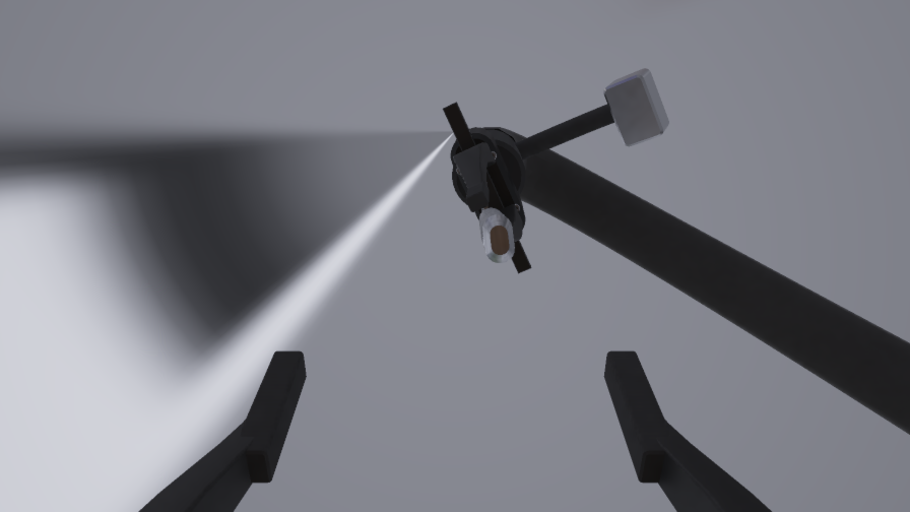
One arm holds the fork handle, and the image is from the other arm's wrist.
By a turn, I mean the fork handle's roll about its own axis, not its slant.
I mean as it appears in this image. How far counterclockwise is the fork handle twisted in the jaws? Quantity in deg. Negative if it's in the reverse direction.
-18
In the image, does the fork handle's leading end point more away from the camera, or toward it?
toward
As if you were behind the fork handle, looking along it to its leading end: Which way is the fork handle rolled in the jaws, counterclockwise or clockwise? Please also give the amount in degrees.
18 degrees counterclockwise
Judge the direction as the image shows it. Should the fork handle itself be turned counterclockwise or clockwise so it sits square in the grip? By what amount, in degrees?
18 degrees counterclockwise
